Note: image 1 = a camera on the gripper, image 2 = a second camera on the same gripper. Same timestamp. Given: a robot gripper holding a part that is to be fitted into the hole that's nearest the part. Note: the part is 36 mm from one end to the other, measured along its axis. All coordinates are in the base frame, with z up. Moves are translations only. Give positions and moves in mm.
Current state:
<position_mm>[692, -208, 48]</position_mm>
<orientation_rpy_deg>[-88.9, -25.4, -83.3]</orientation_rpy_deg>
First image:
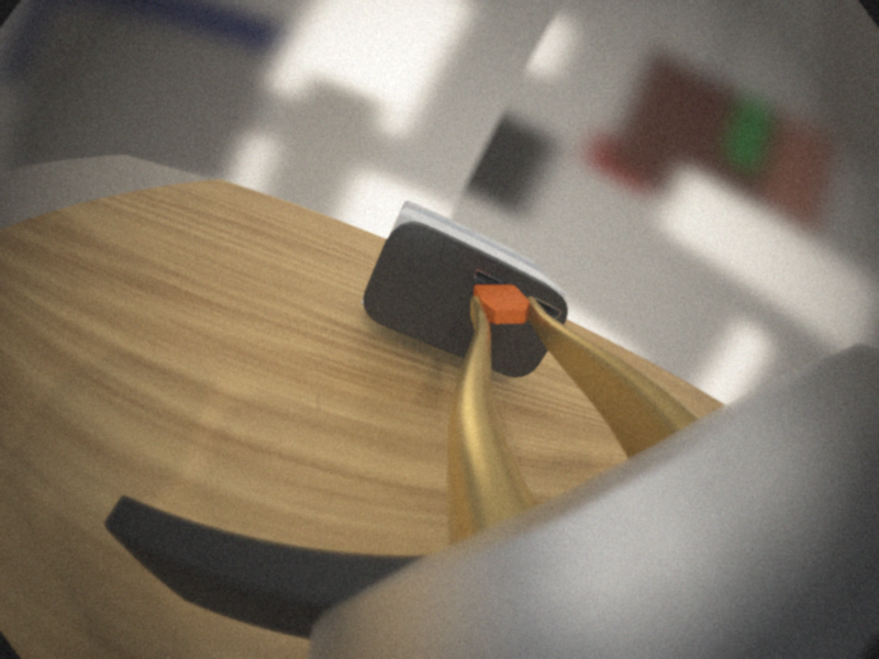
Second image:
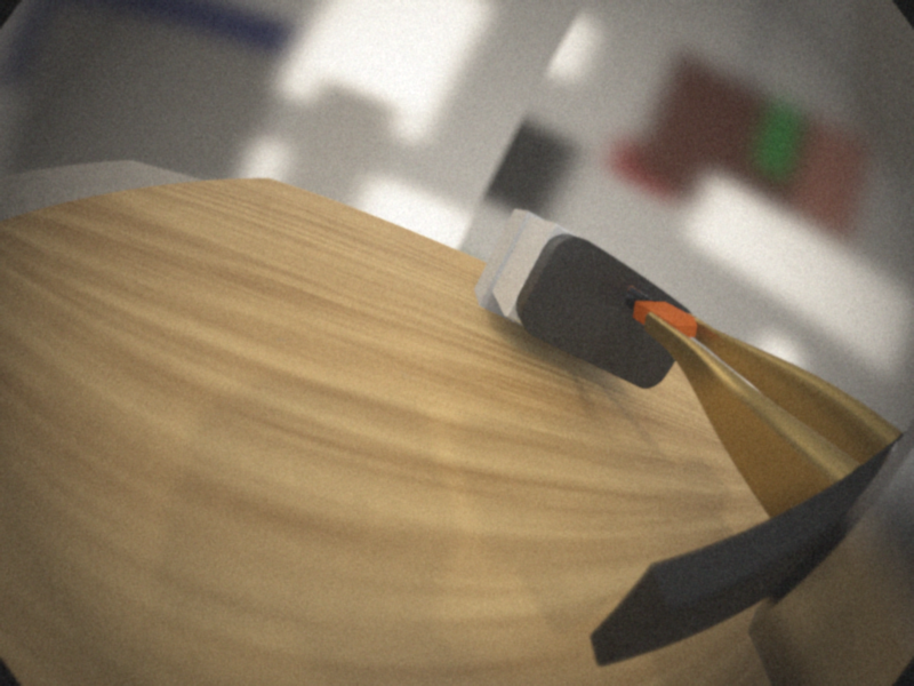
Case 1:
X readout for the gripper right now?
692 mm
